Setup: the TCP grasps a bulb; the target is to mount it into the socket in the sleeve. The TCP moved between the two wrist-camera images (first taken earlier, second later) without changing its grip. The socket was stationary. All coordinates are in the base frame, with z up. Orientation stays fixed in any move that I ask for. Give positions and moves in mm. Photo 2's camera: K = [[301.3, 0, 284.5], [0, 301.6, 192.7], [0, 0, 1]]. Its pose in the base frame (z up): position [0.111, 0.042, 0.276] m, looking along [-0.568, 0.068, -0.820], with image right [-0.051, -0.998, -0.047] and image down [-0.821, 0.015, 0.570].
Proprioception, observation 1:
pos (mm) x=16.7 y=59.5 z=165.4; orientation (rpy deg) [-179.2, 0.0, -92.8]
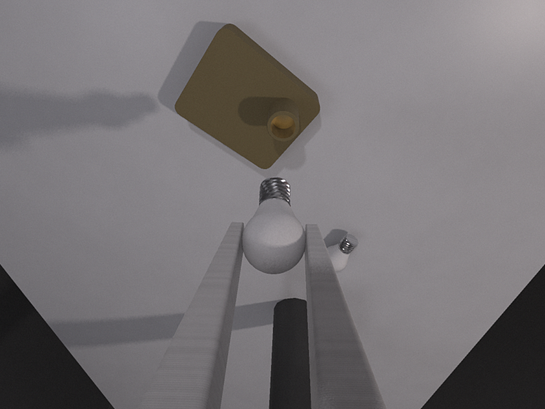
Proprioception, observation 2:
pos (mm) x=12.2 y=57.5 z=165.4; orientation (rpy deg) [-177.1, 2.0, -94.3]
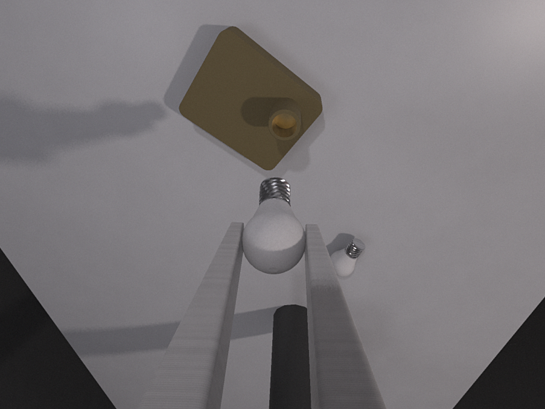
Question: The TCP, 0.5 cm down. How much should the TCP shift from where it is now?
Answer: x=0.0 y=0.0 z=-5.0
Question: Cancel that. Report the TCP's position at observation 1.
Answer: x=16.7 y=59.5 z=165.4
